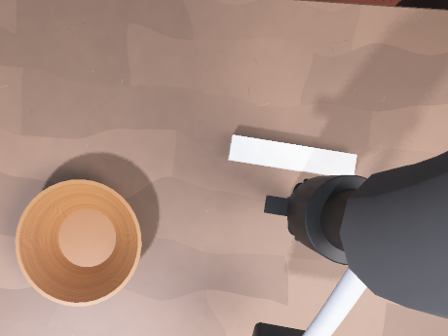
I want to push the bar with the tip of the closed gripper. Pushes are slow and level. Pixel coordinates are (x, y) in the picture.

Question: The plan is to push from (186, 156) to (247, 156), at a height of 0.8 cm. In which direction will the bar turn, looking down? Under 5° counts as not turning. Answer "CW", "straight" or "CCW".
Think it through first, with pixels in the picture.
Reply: In the picture, it goes mostly right.
The center of mass is at (291, 157).
The push's line passes through the center of mass.
Pushing right, through the center of mass, slides it with almost no turn.
Answer: straight
